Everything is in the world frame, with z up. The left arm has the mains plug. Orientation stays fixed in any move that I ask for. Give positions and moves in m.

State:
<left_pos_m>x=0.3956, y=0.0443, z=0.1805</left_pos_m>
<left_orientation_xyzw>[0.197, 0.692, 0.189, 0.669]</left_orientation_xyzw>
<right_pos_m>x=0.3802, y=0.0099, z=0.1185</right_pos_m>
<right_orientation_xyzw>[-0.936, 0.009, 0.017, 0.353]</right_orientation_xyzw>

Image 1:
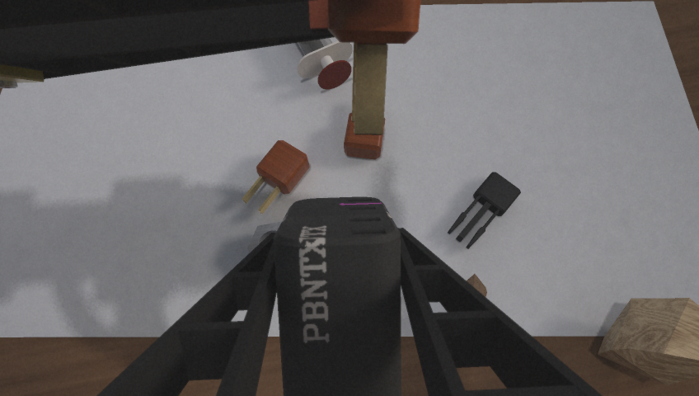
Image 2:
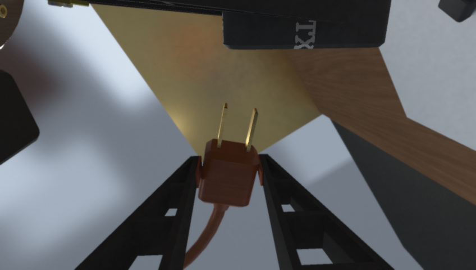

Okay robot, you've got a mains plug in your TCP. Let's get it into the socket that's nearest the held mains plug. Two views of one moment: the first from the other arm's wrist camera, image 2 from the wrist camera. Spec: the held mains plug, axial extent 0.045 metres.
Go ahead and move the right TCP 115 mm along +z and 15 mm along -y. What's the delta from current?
x=0.0000, y=-0.0150, z=0.1150
